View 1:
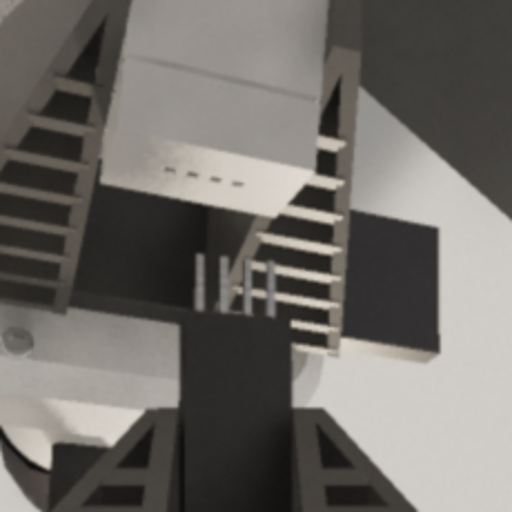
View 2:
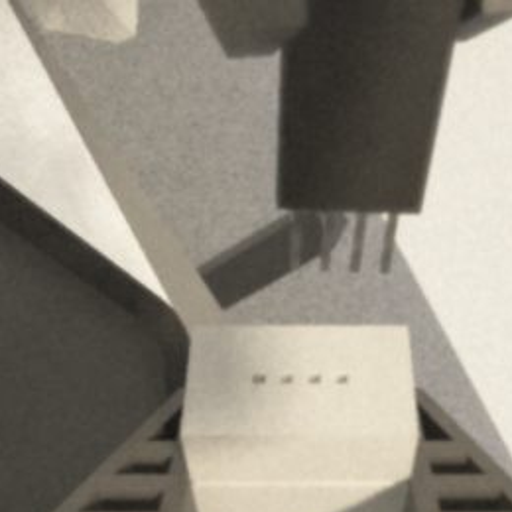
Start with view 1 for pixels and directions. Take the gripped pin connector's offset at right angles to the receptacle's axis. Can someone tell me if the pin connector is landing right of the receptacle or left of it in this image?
It's landing right of it.

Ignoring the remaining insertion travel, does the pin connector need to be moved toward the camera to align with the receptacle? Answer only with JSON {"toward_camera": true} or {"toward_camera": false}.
{"toward_camera": false}

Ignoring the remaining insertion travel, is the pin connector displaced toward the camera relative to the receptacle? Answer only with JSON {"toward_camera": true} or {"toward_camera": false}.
{"toward_camera": true}

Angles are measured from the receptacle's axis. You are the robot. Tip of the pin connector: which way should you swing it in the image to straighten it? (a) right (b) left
a

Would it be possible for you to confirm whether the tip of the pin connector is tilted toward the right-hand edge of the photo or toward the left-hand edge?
It is tilted toward the left-hand edge.

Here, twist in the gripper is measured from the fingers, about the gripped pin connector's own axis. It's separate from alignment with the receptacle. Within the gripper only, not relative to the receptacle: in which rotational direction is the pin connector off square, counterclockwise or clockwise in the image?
Clockwise

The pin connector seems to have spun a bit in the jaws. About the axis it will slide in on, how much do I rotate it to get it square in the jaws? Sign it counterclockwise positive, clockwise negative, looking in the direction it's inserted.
15°

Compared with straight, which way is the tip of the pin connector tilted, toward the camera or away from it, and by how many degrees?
Away from the camera, 4°

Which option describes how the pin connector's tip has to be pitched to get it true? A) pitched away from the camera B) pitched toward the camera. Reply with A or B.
B
